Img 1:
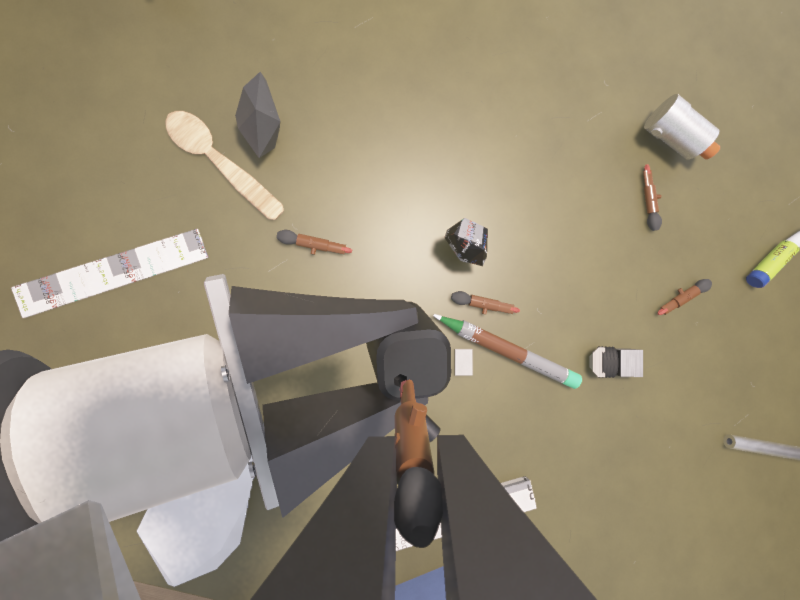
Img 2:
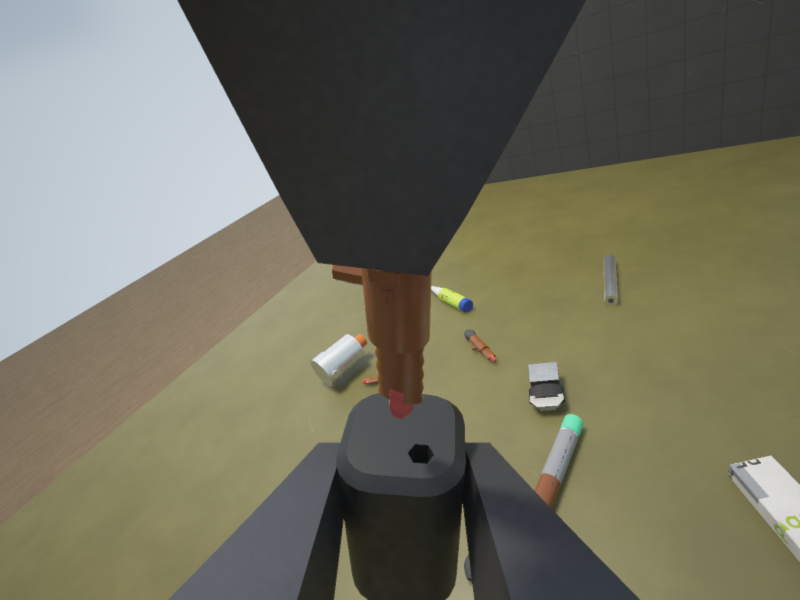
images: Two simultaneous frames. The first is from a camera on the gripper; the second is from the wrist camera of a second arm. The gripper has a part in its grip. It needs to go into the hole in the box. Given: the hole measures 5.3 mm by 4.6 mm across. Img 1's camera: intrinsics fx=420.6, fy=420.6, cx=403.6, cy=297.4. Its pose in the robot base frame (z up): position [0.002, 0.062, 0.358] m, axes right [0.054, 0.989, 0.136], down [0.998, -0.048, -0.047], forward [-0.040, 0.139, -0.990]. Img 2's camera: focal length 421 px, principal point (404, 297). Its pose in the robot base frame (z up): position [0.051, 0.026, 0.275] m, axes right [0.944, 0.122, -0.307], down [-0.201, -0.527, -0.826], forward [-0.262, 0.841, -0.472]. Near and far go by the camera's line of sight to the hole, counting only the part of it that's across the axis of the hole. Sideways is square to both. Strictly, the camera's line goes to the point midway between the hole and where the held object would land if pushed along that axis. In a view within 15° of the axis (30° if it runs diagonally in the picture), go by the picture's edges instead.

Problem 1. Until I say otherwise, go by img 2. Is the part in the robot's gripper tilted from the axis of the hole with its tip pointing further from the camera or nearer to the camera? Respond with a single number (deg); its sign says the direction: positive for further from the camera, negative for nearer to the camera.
9

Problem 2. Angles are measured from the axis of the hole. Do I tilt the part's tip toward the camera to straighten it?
Yes.

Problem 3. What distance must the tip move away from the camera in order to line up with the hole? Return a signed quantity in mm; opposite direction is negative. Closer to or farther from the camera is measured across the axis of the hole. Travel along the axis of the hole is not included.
-0.5

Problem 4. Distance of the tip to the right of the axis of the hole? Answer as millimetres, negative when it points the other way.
-3.7

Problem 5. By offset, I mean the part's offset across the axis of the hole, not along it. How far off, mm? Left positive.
3.7 mm

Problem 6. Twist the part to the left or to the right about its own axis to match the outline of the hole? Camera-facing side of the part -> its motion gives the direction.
Right

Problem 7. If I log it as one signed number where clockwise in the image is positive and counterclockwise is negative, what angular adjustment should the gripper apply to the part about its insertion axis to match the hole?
-14°
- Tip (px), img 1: (406, 383)
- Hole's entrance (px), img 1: (400, 380)
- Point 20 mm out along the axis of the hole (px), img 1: (412, 408)
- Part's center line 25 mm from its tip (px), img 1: (410, 425)
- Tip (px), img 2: (401, 414)
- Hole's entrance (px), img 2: (420, 453)
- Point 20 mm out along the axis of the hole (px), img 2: (421, 375)
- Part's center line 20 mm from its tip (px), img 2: (398, 336)
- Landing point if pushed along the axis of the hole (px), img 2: (402, 451)
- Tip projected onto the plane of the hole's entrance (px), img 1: (400, 370)

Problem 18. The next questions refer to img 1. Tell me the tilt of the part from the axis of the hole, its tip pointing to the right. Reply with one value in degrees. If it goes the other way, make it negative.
8
